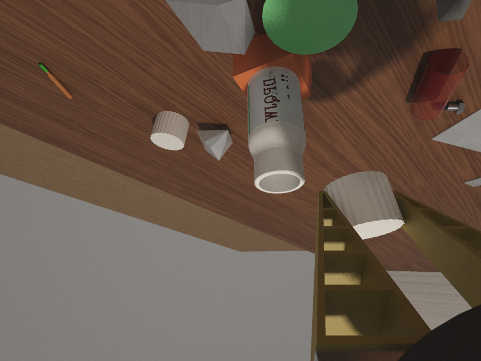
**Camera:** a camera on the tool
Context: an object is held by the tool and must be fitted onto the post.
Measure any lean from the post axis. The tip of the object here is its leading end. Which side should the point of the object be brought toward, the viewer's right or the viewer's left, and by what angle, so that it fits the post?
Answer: The viewer's right, 6°
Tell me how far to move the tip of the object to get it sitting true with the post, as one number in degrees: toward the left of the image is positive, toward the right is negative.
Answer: -6°
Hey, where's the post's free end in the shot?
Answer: (279, 183)
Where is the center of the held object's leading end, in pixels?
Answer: (353, 186)
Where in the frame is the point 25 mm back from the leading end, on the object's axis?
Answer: (366, 226)
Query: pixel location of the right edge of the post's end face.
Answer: (303, 180)
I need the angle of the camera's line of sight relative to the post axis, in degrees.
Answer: 64°
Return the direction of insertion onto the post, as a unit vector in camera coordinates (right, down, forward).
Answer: [0.00, -0.89, 0.46]
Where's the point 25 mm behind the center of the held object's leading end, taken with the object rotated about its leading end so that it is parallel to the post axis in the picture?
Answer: (361, 226)
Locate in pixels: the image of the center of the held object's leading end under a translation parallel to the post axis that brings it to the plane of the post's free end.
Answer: (352, 180)
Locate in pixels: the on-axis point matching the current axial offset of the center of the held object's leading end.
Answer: (279, 188)
